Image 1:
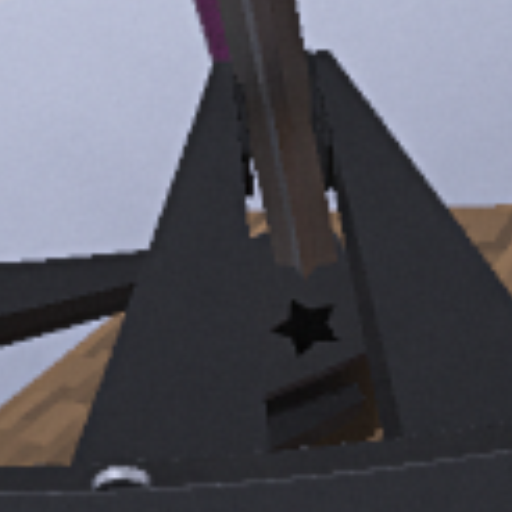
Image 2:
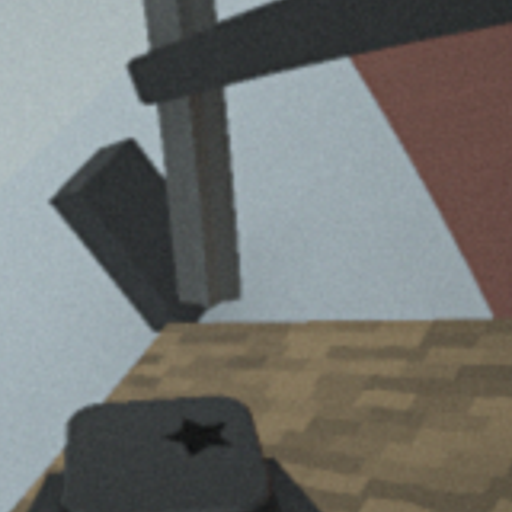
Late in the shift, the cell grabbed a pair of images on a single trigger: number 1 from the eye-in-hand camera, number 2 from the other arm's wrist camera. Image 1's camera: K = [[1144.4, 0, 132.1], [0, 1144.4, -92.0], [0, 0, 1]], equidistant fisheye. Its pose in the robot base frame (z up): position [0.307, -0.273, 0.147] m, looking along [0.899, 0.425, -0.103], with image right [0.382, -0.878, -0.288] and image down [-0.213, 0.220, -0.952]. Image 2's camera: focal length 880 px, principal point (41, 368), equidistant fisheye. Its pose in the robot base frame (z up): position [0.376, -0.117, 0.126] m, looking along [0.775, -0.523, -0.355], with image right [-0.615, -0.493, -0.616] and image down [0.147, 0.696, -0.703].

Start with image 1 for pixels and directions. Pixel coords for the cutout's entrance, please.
(306, 326)
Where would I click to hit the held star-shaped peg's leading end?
(307, 256)
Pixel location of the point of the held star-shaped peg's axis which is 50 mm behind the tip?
(265, 31)
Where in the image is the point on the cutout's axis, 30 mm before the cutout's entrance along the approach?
(301, 231)
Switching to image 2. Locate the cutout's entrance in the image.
(199, 435)
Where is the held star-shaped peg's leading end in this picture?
(211, 298)
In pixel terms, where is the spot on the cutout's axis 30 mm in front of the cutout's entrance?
(196, 275)
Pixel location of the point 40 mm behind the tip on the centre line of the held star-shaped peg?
(186, 49)
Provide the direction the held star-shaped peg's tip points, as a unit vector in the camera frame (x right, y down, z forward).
[0.17, 0.84, 0.52]
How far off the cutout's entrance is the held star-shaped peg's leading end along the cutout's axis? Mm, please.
26.0 mm
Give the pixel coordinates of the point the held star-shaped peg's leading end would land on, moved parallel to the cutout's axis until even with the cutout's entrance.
(212, 434)
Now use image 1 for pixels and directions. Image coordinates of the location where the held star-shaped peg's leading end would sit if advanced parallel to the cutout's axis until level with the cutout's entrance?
(311, 336)
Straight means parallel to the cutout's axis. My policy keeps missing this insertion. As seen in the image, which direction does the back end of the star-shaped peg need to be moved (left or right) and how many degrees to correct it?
Right, 4 degrees
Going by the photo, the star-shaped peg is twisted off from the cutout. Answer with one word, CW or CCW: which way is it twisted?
CCW
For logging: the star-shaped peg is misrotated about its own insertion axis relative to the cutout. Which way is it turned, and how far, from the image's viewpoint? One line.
counterclockwise 8 degrees
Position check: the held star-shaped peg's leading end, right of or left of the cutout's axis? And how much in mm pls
right, 0.7 mm
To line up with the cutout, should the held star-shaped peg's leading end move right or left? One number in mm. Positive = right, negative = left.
-0.7
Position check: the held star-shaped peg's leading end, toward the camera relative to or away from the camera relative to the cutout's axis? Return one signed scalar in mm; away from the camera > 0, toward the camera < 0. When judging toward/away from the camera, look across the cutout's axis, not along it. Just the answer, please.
-2.2
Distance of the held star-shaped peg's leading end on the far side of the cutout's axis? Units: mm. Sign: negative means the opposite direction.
-2.2
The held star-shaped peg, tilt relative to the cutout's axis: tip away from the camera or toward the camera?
toward
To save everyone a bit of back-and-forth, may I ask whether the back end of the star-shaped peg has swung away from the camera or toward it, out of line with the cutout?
Away
